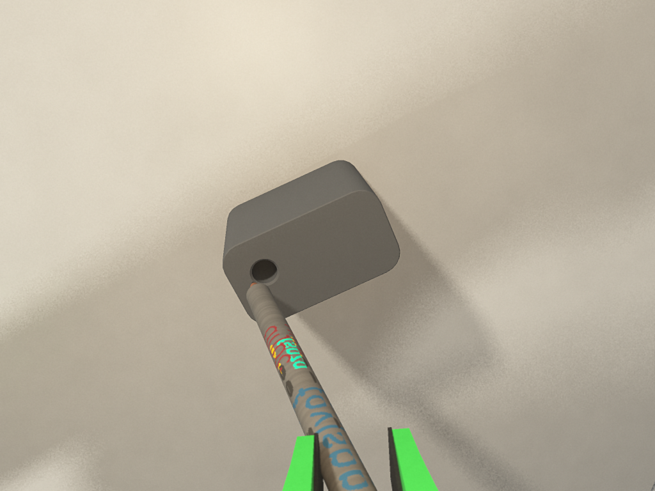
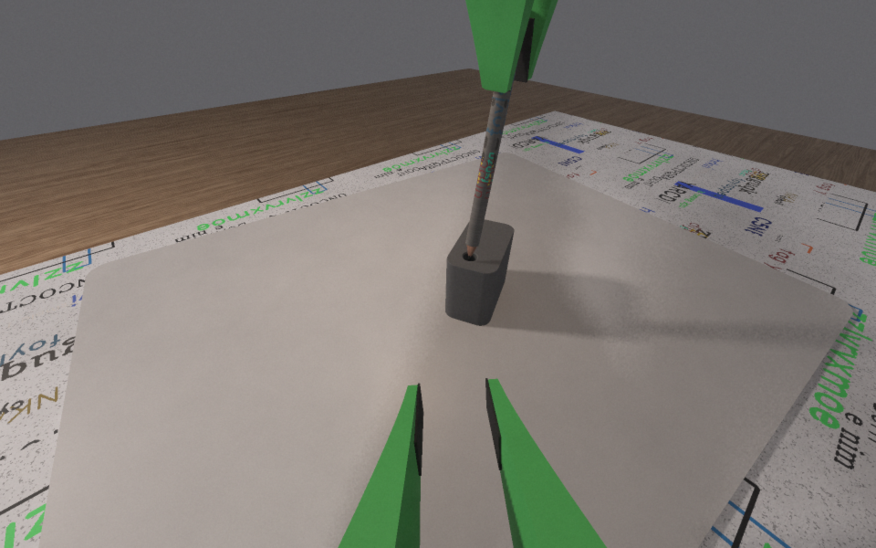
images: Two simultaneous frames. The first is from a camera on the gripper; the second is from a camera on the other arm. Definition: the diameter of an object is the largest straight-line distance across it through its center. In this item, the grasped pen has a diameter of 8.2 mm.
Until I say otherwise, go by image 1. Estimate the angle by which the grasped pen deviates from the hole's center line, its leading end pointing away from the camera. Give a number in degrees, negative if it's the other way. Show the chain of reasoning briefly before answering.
Leading end at (252, 282)
50 mm back along its center line: (286, 353)
If it were straight, that would be at (253, 360)
The difference has a component of 3.1 px closer to the camera
At about 3.24 px/mm, that's 3.1 / 3.24 = 1.0 mm
Its tail end leans asin(1.0 / 50) = 1° that way, so its leading end points farther from the camera
=> 1

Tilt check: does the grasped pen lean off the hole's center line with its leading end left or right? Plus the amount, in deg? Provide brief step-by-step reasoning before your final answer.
Leading end at (252, 282)
50 mm back along its center line: (286, 353)
If it were straight, that would be at (253, 360)
The difference has a component of 33.3 px right
At about 3.76 px/mm, that's 33.3 / 3.76 = 8.9 mm
Its tail end leans asin(8.9 / 50) = 10° that way, so its leading end points left
=> 10° left

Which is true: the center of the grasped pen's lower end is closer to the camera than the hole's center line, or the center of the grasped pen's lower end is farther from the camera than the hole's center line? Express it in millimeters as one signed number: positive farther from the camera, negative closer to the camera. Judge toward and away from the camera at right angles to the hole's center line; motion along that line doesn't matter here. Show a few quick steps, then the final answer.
Image 1: leading end at (252, 282), hole at (264, 272)
Image 2: leading end at (469, 258), hole at (470, 256)
Let g be the gap along the axis, d the offset away from image 1's camera, and s the offset to the right in image 1
s ≈ -4.2 mm
In image 1 it looks 3.3 mm out along the axis: 0.4 g + 0.92 d + 0.02 s = 3.3
In image 2 it looks -1.5 mm out along the axis: 0.8 g - 0.38 d + 0.47 s = -1.5
Solving: g = 1.9 mm, d = 2.8 mm
=> 2.8
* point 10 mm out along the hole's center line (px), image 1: (265, 284)
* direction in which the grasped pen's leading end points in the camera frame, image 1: [-0.30, -0.32, 0.90]
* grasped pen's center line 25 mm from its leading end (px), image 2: (476, 221)
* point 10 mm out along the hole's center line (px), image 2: (471, 243)
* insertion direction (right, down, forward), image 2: [-0.01, 0.76, 0.65]
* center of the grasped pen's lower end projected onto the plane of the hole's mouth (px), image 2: (469, 261)
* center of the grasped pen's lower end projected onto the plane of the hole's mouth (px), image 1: (252, 280)

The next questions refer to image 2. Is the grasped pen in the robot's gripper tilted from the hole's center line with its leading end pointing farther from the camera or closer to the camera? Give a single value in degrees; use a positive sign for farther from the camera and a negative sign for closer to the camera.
-9

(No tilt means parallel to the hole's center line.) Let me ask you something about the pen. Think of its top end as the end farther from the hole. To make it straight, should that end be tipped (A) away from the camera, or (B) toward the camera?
B
